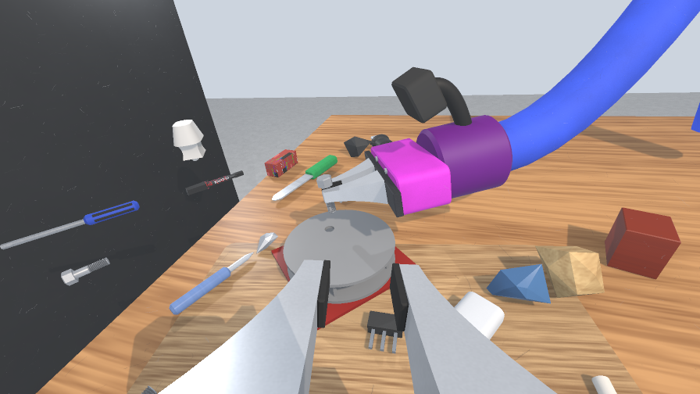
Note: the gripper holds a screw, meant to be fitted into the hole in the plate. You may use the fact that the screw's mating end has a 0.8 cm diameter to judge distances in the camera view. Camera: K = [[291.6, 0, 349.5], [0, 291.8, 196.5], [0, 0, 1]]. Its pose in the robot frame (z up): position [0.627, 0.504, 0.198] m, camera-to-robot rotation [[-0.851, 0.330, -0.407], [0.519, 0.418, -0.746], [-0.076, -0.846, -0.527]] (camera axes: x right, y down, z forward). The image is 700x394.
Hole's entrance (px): [329, 228]
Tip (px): [332, 210]
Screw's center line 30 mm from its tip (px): [324, 182]
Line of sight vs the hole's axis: 52°
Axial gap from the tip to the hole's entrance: 19.8 mm
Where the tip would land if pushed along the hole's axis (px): [334, 227]
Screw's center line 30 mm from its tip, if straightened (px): [328, 182]
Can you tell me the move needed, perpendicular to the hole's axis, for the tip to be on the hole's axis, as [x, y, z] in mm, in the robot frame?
[4.8, -1.2, 0.0]
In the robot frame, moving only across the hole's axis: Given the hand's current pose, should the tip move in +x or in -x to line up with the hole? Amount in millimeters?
+x, 4.8 mm
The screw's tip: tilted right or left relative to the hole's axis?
Right
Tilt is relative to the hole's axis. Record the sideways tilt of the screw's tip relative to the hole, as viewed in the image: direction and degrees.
Right, 6°
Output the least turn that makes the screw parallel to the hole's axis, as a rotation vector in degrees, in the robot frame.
[-8, -3, 0]
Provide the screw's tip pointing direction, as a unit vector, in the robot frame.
[-0.06, 0.14, -0.99]
